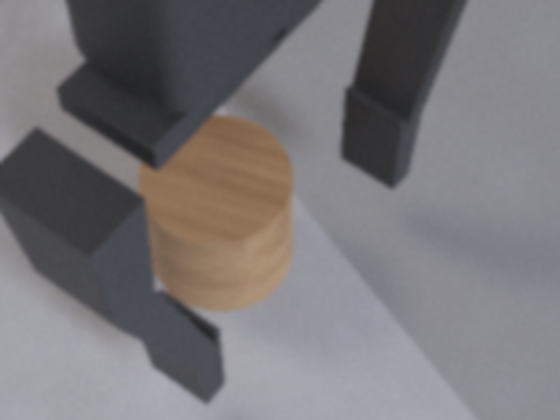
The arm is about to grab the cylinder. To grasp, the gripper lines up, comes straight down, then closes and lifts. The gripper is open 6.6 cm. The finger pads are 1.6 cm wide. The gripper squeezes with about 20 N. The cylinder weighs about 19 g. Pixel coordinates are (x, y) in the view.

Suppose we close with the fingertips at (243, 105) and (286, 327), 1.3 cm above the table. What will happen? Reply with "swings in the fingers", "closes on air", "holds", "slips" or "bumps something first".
holds
